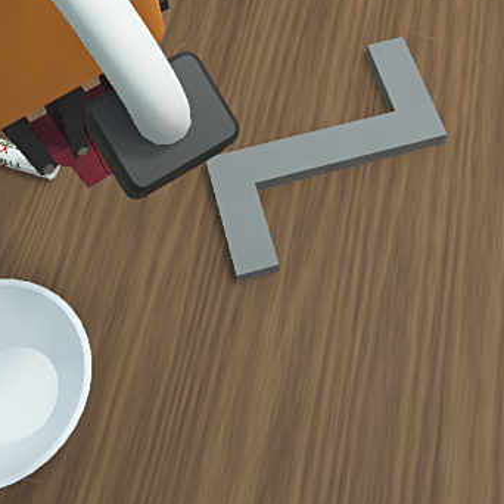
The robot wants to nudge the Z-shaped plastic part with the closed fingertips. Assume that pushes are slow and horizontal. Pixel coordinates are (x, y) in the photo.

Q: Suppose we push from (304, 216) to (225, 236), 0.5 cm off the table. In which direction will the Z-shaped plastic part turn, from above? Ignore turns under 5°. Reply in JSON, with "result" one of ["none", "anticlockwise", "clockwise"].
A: {"result": "clockwise"}
